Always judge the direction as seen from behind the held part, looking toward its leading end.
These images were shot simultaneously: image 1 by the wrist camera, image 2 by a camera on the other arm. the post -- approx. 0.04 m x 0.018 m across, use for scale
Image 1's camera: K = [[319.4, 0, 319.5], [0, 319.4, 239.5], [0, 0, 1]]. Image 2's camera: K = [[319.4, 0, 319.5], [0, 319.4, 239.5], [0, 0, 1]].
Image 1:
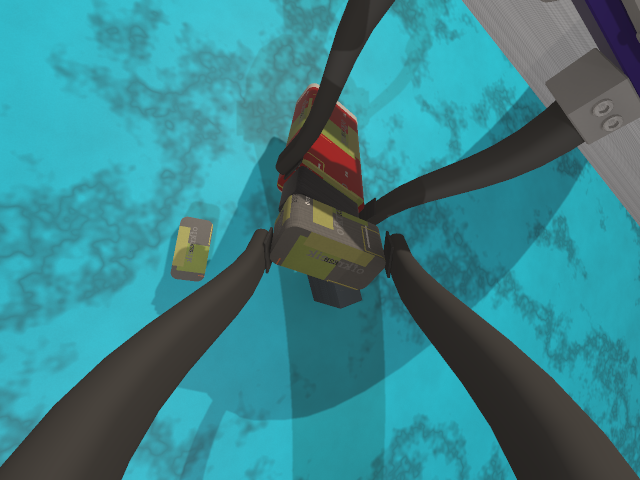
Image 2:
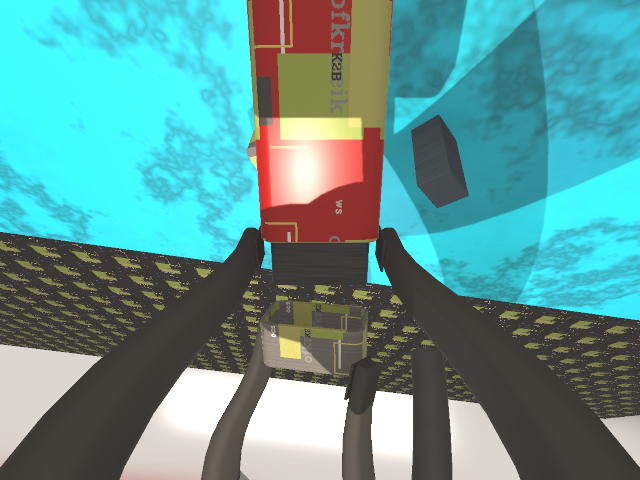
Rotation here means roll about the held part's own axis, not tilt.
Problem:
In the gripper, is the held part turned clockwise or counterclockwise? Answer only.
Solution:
Clockwise
